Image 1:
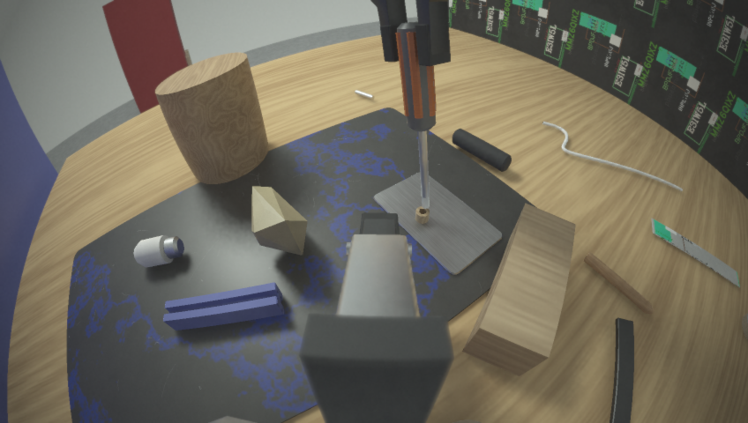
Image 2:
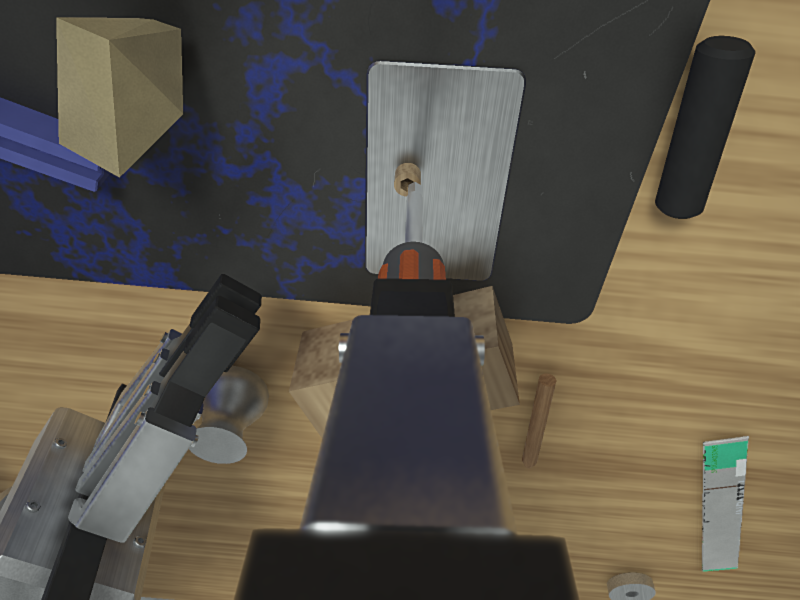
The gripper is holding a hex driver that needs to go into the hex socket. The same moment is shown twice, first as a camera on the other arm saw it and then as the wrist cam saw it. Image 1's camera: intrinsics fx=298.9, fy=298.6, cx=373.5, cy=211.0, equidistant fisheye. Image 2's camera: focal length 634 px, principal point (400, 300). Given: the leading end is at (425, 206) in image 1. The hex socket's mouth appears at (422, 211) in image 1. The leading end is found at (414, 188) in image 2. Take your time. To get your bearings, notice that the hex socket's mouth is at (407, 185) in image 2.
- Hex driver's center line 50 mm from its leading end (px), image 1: (422, 144)
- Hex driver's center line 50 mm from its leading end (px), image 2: (413, 247)
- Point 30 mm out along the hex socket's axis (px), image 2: (404, 230)
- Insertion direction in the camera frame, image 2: [0.05, -0.66, 0.75]
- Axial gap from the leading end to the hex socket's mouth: 2.6 mm
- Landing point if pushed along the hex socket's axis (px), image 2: (415, 184)
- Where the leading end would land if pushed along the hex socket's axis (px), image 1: (425, 209)
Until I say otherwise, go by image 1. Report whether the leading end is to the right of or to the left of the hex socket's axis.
Right
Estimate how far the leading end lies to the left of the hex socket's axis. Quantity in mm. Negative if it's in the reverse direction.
-1.8
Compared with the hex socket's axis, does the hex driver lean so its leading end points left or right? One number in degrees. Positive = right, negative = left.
7
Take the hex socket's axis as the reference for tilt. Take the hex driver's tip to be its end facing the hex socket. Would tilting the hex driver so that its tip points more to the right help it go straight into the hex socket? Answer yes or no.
no
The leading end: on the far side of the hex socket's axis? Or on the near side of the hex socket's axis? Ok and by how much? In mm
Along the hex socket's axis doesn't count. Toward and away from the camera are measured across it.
Far side, 2.3 mm
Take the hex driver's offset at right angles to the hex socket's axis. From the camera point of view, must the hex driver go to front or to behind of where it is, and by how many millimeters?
To front, 2.3 mm
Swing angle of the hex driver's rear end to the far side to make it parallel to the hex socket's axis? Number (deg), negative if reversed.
-8
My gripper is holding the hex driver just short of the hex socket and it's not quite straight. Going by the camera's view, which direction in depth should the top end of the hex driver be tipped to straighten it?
Toward the camera
